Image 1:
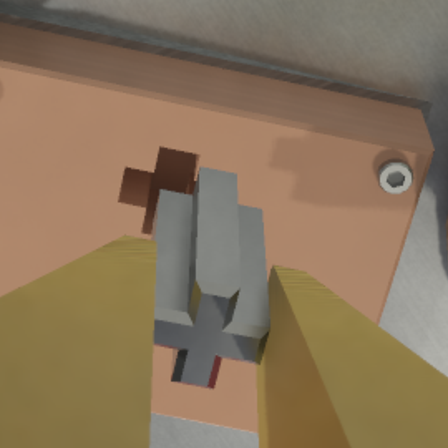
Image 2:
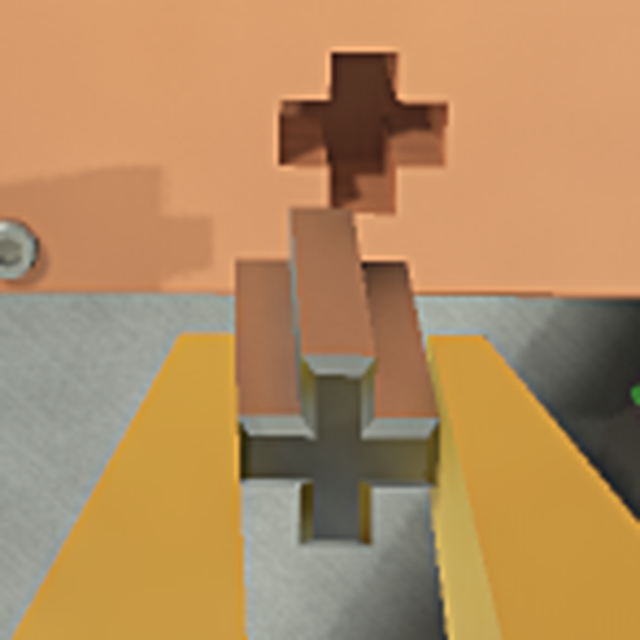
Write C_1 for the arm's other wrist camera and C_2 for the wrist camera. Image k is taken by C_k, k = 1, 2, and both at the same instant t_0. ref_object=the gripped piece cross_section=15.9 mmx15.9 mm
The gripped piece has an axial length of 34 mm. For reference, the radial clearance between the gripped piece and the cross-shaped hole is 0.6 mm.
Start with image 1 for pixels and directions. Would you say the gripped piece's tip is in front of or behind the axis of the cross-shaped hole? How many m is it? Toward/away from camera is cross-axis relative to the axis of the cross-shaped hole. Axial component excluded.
0.0077 m in front
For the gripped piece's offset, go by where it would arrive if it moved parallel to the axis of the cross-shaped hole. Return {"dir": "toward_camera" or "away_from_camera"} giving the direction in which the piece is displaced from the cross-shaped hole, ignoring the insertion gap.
{"dir": "toward_camera"}
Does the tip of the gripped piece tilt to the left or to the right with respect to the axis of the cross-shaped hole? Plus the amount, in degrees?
1° left
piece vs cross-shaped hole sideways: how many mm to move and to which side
6.4 mm, left
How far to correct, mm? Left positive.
6.4 mm
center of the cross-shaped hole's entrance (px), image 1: (170, 194)
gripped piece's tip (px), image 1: (207, 211)
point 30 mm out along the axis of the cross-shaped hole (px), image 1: (157, 288)
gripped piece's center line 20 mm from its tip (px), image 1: (206, 280)
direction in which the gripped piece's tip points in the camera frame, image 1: [0.02, -0.39, 0.92]
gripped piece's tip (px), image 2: (320, 284)
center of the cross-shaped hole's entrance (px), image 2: (363, 134)
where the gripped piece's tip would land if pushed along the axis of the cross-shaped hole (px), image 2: (308, 212)
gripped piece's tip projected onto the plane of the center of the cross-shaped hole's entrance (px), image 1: (211, 158)
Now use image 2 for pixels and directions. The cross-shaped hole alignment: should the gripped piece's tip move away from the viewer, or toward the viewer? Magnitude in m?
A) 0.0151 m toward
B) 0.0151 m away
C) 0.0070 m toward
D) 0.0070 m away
C
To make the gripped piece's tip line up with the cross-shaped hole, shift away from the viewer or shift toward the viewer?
toward
